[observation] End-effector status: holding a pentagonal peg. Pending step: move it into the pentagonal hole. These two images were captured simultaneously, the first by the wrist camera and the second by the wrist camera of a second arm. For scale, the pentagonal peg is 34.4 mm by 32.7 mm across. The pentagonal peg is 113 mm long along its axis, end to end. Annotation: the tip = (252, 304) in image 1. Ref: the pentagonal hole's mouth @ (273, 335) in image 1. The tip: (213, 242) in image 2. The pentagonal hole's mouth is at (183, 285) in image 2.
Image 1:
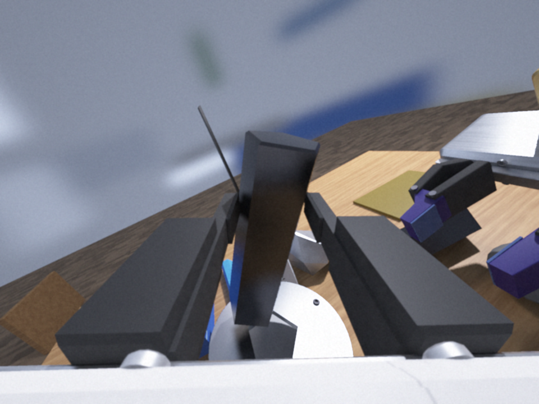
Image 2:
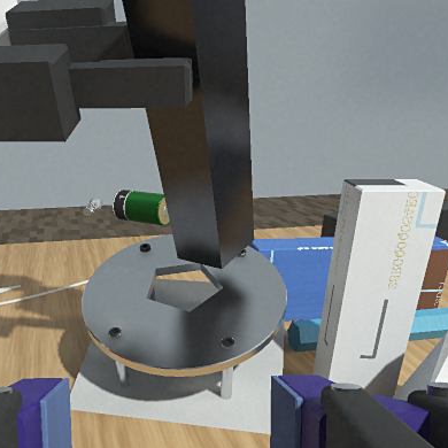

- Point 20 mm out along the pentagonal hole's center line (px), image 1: (273, 314)
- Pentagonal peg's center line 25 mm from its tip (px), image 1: (257, 280)
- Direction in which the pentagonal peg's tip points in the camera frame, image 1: [-0.16, 0.87, 0.47]
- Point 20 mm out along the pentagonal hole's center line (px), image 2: (181, 248)
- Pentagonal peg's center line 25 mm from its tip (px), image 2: (207, 198)
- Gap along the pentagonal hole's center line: 13.8 mm
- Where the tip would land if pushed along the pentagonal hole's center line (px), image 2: (213, 267)
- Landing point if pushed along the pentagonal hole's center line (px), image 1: (253, 318)
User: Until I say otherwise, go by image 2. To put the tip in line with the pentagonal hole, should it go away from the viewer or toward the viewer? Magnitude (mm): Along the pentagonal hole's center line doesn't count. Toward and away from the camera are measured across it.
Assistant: 12.3 mm toward
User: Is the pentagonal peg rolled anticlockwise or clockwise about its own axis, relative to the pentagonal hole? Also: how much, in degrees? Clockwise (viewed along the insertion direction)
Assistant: 0°
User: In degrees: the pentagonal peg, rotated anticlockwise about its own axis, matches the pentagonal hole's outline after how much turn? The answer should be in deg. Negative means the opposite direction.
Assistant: 0
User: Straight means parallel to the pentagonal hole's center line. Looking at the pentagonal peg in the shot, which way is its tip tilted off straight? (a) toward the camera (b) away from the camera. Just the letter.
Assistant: b
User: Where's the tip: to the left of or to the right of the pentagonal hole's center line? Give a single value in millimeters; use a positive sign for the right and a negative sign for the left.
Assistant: +14.1
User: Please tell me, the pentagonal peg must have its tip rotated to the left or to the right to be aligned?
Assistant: To the left.
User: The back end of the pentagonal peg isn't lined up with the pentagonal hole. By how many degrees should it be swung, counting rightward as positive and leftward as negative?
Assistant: +6°
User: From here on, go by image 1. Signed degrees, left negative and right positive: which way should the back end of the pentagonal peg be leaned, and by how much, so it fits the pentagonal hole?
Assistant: -9°
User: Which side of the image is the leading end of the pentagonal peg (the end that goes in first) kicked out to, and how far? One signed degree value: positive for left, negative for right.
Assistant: 9°
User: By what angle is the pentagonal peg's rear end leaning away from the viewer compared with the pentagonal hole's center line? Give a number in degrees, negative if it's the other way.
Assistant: -5
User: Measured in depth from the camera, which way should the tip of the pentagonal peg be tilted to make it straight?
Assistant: Toward the camera
